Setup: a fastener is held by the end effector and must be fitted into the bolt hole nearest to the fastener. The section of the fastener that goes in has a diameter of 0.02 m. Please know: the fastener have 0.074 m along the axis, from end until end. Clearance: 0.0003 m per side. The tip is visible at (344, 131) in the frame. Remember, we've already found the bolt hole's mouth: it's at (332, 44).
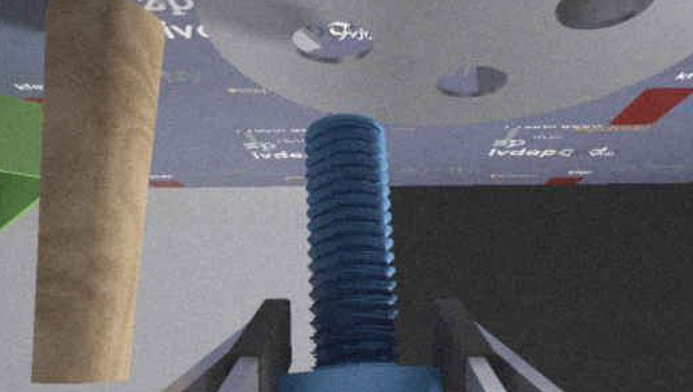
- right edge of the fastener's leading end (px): (381, 131)
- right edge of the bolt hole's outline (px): (373, 45)
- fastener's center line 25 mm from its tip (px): (349, 229)
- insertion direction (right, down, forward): [0.00, -0.99, 0.15]
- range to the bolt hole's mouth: 15.0 cm
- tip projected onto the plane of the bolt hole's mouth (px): (345, 44)
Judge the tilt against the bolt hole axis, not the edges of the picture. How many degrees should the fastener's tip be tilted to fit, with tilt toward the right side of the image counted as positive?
3°
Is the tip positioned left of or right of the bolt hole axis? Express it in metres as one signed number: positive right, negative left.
0.003
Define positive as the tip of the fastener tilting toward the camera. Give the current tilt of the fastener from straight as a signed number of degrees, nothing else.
-8
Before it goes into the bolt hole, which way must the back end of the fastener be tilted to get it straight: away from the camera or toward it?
The back end must be tilted 8° away from the camera.
